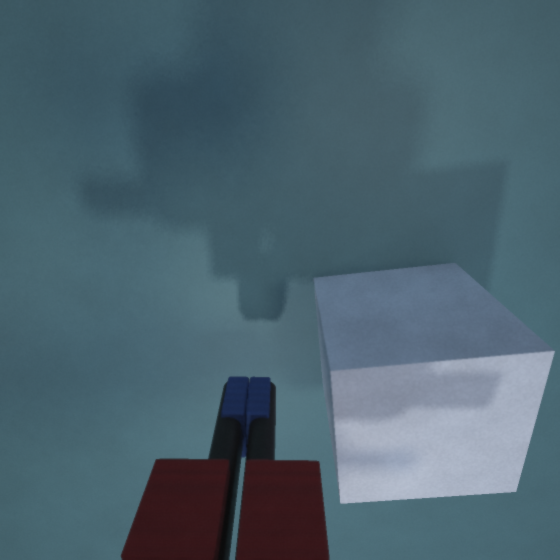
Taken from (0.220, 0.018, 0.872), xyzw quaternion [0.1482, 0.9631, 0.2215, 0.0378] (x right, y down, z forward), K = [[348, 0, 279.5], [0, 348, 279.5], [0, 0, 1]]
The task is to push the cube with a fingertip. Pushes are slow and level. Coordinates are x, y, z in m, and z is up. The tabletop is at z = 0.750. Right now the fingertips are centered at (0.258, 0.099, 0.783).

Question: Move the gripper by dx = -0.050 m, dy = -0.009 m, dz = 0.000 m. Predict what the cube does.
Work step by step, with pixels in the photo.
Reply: The push goes from (250, 397) to (390, 340).
In the photo, it goes mostly right.
The center of mass is at (402, 372). Projected to the push's height, it's at (408, 383).
The push's line passes above the center of mass.
Pushing right, above the center of mass, turns it clockwise.
Answer: It slides, and turns clockwise by about 30° (seen from above).

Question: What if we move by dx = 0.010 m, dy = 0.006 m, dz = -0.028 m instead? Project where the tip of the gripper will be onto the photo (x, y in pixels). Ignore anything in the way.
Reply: (238, 363)

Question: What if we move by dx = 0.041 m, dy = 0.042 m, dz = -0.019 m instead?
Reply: (199, 452)
